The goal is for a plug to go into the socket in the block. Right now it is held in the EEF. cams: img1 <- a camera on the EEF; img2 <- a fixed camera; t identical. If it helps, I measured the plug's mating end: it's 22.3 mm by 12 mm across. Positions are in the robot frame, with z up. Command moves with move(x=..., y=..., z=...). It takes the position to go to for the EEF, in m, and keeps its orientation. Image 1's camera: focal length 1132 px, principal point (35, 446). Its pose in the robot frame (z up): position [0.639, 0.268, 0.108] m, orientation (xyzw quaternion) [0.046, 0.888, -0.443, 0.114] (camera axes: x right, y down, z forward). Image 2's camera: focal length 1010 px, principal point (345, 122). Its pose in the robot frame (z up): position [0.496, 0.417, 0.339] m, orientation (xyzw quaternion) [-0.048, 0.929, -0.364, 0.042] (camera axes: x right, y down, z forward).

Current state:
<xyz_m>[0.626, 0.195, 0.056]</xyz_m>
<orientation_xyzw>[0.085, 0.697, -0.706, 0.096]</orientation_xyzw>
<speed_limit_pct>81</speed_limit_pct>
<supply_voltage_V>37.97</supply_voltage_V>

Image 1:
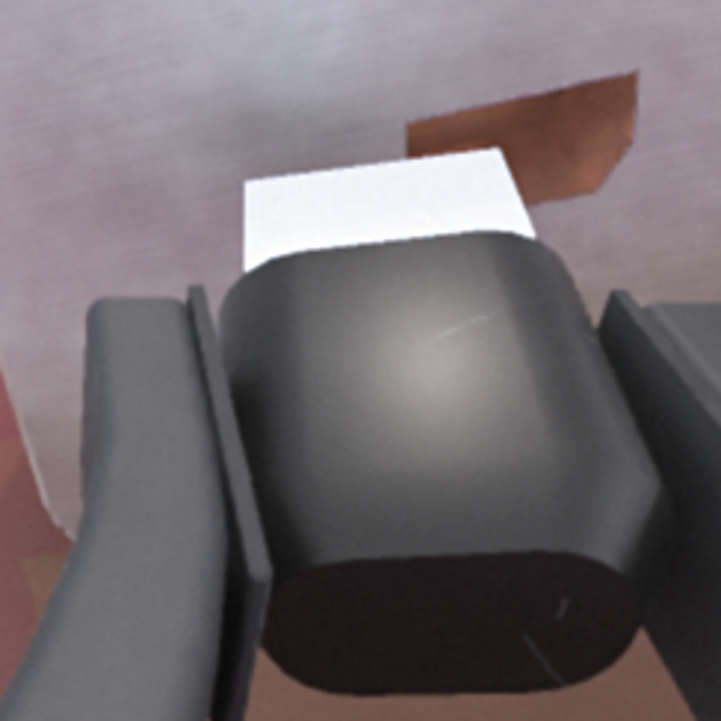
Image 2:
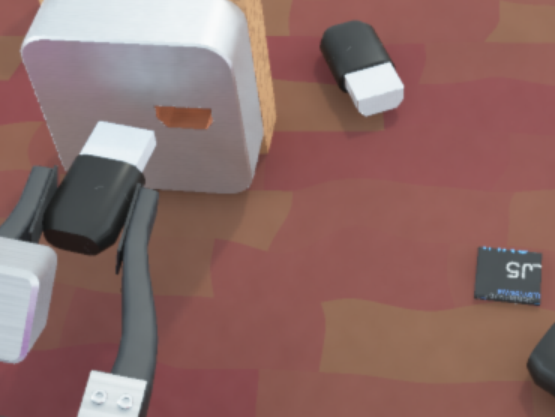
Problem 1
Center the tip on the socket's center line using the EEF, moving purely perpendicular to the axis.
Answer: move(x=0.608, y=0.195, z=0.052)
